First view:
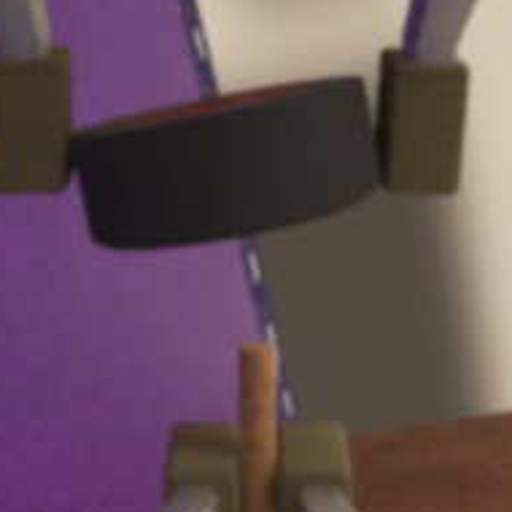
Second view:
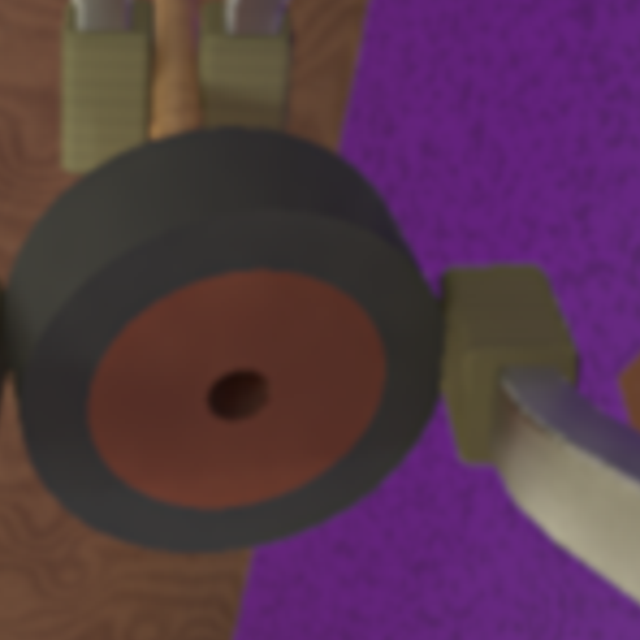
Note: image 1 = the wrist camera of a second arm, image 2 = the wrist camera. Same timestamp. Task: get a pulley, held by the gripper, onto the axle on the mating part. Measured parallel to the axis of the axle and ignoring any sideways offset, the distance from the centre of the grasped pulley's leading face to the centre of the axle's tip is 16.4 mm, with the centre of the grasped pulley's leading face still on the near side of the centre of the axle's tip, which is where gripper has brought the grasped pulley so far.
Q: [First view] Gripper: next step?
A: Swing the pulley's tail end 11° right, pivoting on its leading end. Shift the pulley 2.6 mm right and 2.3 mm closer to the camera. Then guide it straight on.
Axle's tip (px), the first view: [257, 345]
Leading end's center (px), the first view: [236, 211]
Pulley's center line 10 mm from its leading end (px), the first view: [220, 132]
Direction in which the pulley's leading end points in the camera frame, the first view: [0.19, 0.92, 0.33]
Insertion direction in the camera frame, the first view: [0.00, 0.95, 0.32]
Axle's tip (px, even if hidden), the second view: [176, 174]
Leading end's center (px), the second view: [205, 298]
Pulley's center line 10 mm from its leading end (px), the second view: [229, 368]
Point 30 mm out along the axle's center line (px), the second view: [176, 378]
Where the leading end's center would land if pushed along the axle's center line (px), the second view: [202, 194]
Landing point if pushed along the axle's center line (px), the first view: [237, 340]

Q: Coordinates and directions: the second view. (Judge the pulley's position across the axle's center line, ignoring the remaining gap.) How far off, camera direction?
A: 2.4 mm too far from the camera.
